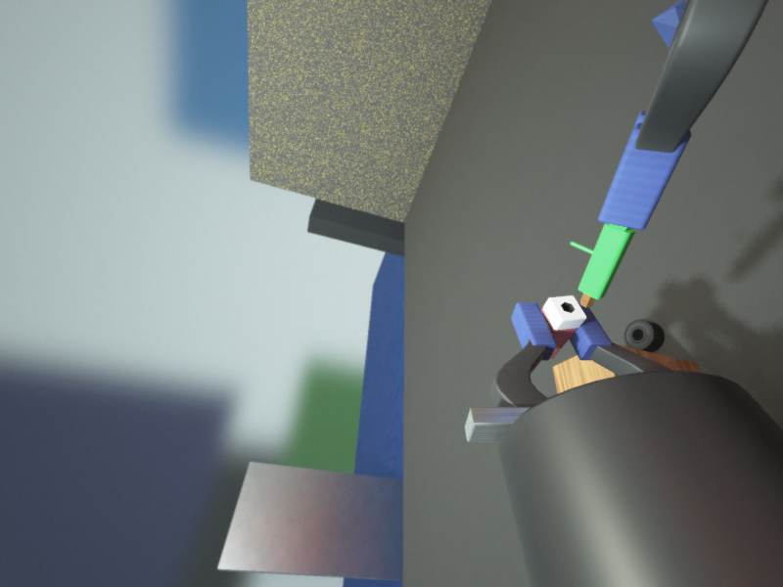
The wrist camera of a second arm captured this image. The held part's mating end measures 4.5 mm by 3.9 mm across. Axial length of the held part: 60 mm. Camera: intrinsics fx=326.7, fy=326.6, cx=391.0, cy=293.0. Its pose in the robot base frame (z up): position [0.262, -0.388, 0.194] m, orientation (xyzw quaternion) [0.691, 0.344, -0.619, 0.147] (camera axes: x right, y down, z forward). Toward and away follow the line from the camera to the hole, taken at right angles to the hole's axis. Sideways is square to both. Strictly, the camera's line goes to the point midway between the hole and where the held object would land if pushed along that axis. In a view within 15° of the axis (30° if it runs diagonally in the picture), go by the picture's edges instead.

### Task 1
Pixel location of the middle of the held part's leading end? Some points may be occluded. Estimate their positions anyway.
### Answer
(585, 304)
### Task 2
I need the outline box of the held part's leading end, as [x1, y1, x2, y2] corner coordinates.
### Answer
[579, 300, 591, 307]
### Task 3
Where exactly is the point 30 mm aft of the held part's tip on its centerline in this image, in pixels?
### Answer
(618, 230)
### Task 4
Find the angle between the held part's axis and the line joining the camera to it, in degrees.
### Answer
56 degrees
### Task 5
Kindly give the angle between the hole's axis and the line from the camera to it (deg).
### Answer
46 degrees
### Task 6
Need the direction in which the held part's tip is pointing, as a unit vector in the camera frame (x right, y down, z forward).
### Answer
[0.02, 0.79, 0.61]
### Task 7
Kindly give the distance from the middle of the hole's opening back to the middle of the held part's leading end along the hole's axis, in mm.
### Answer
9.5 mm
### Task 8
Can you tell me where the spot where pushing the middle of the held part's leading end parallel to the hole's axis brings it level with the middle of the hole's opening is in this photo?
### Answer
(574, 318)
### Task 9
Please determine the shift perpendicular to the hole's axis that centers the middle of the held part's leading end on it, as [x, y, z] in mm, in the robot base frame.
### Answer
[-5.5, 0.7, 0.9]
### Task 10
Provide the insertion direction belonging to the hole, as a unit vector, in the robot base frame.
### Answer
[-0.17, -0.95, -0.27]
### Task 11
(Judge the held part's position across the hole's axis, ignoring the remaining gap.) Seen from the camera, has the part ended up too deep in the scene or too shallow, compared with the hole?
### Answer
Too shallow
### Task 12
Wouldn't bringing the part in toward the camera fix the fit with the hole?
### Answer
No
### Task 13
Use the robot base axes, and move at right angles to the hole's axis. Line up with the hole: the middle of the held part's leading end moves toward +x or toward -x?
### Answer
-x
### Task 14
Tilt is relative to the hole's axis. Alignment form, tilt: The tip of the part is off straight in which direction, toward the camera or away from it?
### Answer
The tip is off straight by 8° toward the camera.
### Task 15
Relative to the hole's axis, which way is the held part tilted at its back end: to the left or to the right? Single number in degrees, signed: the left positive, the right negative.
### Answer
11
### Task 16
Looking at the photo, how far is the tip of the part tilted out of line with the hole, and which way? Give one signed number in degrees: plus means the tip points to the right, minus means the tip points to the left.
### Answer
11°
